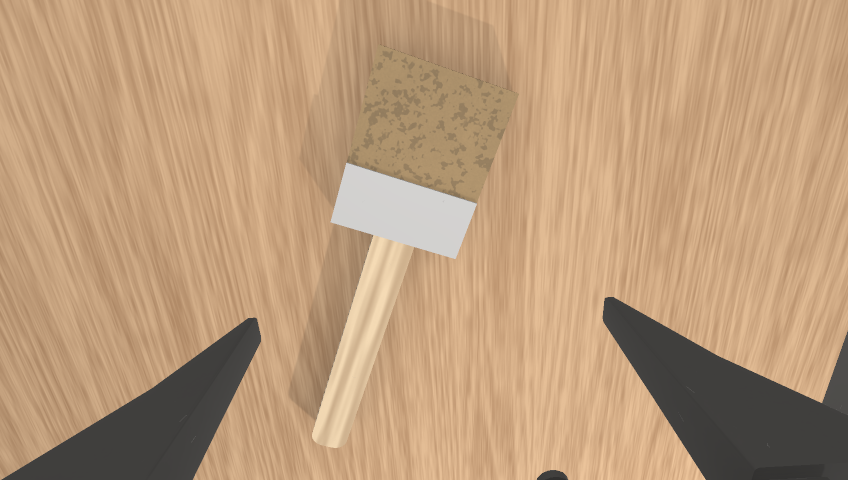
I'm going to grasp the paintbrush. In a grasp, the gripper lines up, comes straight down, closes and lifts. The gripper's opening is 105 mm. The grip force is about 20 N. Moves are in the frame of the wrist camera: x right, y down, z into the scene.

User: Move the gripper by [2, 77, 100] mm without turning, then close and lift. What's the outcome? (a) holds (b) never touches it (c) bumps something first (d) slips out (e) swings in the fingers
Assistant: c

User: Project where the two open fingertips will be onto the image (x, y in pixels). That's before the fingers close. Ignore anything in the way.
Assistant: [332, 437] and [532, 426]
